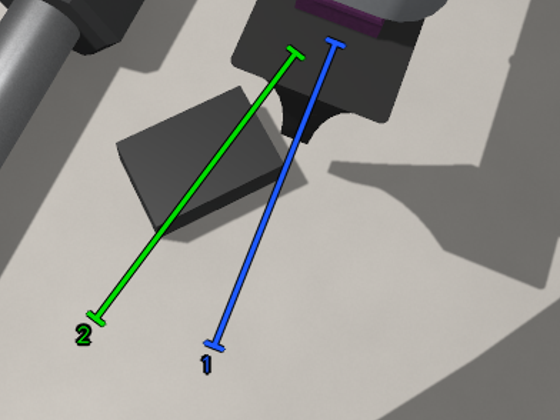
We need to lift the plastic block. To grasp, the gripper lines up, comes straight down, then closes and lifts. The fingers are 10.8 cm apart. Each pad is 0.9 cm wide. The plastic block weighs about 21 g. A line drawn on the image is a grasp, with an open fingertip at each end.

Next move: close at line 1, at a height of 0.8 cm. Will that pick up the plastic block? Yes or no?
No
